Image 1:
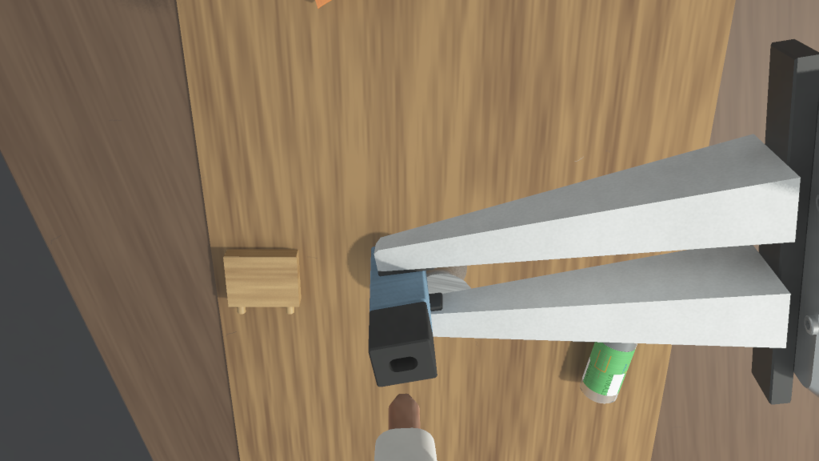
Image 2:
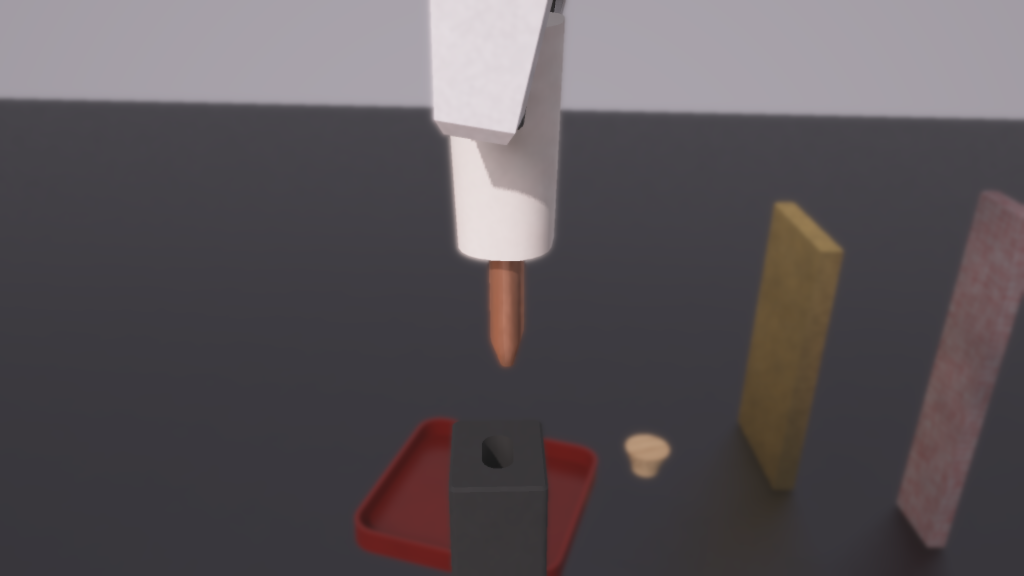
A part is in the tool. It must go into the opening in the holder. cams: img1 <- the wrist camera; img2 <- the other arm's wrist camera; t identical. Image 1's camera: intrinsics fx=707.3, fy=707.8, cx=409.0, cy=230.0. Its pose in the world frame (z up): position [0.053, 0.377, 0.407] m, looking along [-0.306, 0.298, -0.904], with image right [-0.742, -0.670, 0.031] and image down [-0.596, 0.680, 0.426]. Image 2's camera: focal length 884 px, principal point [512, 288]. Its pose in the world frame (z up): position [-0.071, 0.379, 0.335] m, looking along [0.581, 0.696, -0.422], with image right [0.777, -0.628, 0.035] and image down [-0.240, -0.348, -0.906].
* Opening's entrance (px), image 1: [403, 364]
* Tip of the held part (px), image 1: [403, 396]
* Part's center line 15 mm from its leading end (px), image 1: [405, 447]
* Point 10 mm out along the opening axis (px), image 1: [404, 393]
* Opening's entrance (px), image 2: [497, 451]
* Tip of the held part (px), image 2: [507, 360]
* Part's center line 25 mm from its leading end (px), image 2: [505, 149]
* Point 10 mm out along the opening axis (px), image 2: [497, 380]
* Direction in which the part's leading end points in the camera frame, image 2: [0.01, 0.91, 0.41]
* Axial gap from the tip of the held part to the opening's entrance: 12.5 mm
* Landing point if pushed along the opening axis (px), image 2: [508, 451]
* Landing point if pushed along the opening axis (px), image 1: [402, 360]
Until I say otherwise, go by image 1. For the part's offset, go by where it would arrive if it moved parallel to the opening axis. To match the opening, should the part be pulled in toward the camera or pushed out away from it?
Pushed out
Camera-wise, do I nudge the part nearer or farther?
farther
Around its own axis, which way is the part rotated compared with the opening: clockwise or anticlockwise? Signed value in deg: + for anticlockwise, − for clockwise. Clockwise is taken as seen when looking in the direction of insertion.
-9
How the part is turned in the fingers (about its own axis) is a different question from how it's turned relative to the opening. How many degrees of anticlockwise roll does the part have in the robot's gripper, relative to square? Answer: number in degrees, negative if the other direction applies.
0
